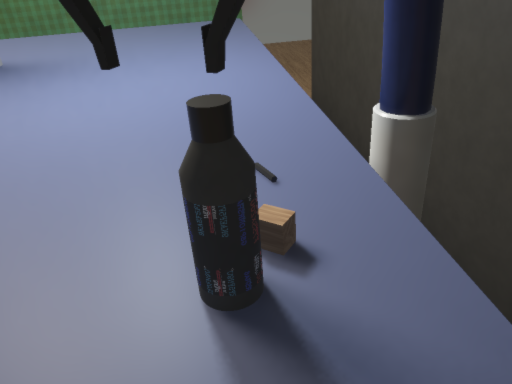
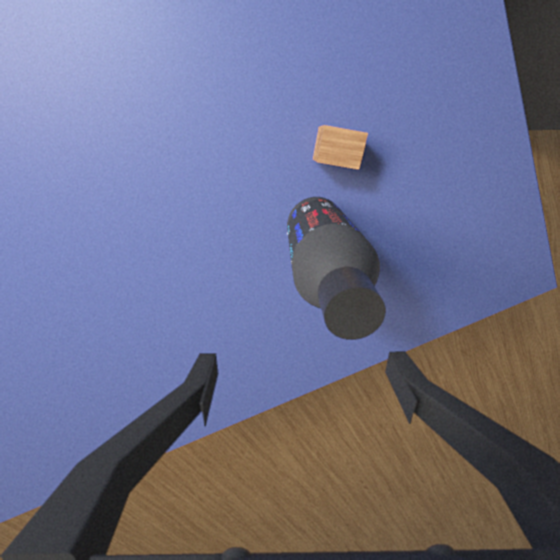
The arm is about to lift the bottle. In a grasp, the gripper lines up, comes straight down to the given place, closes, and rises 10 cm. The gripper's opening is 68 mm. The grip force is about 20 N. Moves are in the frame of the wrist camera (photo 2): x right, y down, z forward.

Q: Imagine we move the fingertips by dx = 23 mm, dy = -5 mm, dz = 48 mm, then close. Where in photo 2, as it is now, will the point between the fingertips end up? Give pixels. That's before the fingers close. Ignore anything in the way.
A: [337, 330]

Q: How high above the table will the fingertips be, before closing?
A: 129 mm

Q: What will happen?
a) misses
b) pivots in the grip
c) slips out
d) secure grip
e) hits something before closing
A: a
